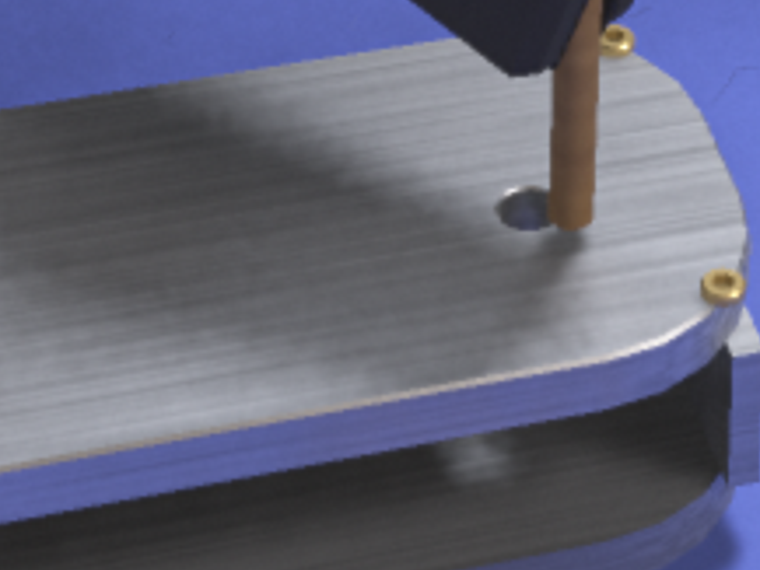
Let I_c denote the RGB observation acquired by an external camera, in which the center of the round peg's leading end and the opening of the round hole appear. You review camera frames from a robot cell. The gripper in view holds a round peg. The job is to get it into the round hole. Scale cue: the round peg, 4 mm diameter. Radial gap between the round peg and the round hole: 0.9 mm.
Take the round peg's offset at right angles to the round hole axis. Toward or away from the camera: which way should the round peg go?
Away from the camera

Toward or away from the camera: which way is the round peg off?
Toward the camera

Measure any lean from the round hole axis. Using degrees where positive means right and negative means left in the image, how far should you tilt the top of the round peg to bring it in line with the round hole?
-1.7°

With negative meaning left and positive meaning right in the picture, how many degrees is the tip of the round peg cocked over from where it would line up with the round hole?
-1.7°

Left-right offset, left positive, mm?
-3.7 mm
